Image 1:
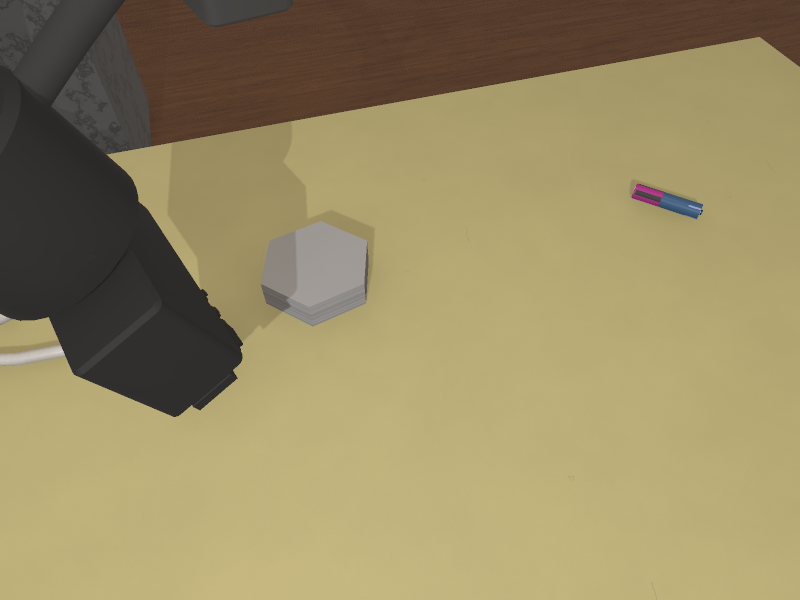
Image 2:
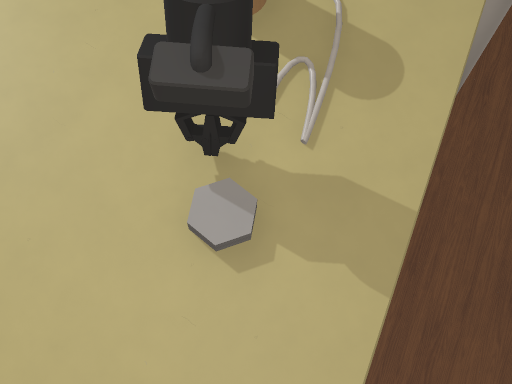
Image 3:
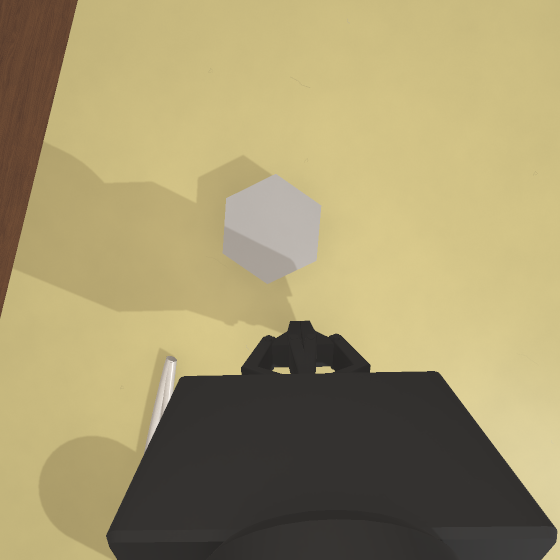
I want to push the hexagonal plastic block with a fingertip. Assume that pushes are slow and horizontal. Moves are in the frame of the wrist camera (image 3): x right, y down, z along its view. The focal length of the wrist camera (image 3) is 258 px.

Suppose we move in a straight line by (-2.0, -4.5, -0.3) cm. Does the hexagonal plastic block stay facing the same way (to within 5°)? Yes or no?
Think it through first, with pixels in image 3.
The push goes from (299, 331) to (271, 265).
In image 3, it goes mostly up.
The center of mass is at (272, 231).
The push's line passes left of the center of mass.
Pushing up, left of the center of mass, turns it clockwise.
Answer: No
